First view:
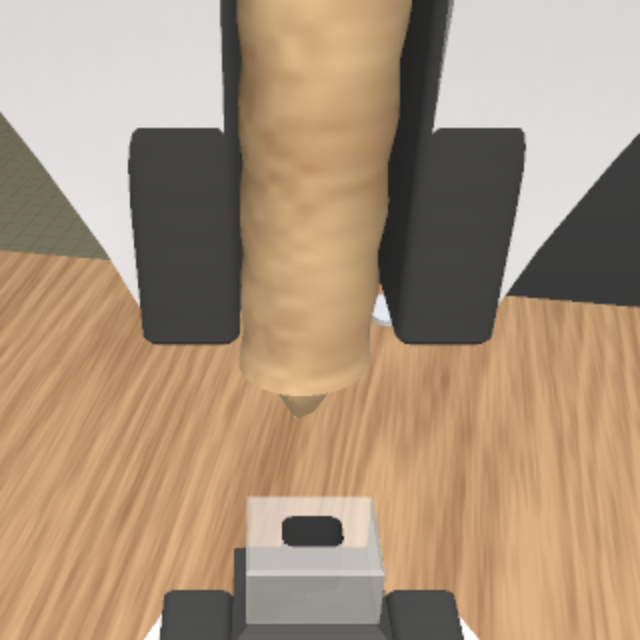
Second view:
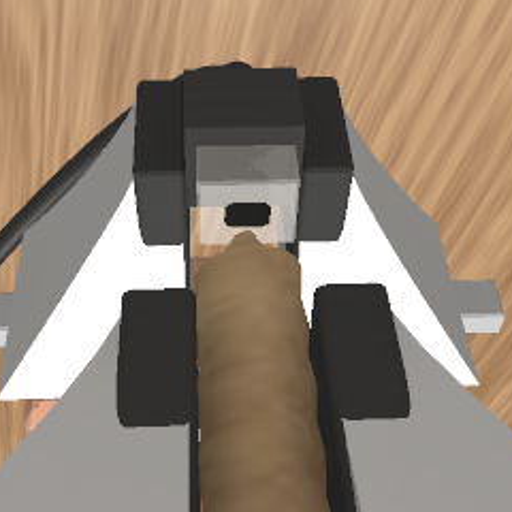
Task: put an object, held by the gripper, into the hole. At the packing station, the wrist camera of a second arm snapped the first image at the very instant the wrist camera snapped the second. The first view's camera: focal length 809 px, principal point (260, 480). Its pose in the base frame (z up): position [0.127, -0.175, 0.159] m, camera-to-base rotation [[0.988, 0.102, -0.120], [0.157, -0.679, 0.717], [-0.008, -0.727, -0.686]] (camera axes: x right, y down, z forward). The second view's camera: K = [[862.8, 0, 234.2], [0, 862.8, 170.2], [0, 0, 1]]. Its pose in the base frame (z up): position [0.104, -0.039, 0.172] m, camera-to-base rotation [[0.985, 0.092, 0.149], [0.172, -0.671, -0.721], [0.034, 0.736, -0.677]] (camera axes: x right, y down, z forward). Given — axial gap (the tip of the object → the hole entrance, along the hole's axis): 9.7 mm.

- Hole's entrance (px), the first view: (312, 531)
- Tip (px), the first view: (302, 410)
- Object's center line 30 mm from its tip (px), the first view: (320, 73)
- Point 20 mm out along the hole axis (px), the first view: (322, 348)
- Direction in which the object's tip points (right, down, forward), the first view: [-0.01, 0.74, 0.68]
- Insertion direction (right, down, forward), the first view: [0.00, 0.79, 0.62]
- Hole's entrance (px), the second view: (247, 215)
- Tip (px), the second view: (244, 235)
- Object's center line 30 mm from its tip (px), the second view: (263, 492)
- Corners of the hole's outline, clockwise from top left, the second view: (224, 203), (271, 202), (269, 226), (224, 227)
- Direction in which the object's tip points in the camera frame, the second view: [-0.05, -0.73, 0.69]
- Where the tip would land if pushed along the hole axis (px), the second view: (240, 178)
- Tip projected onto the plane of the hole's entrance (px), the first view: (299, 489)
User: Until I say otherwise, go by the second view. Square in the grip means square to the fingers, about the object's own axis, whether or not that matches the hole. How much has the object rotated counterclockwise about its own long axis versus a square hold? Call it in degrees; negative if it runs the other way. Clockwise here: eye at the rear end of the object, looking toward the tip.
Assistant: 31.6
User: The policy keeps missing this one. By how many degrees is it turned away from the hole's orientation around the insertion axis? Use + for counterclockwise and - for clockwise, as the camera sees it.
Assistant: 31.6°
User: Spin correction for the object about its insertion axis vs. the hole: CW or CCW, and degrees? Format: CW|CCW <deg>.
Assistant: CW 31.6
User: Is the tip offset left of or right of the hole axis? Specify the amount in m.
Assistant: Left, 0.001 m
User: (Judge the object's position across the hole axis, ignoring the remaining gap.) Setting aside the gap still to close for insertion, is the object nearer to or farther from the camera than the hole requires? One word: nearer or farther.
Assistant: nearer
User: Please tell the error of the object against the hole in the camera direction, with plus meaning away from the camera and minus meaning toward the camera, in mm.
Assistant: -6 mm
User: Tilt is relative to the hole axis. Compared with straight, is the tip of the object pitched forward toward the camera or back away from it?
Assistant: The tip is pitched forward toward the camera.
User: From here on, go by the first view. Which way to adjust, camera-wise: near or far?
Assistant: Near.
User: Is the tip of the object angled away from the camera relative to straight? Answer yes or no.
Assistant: yes
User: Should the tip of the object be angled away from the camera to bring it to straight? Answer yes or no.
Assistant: no
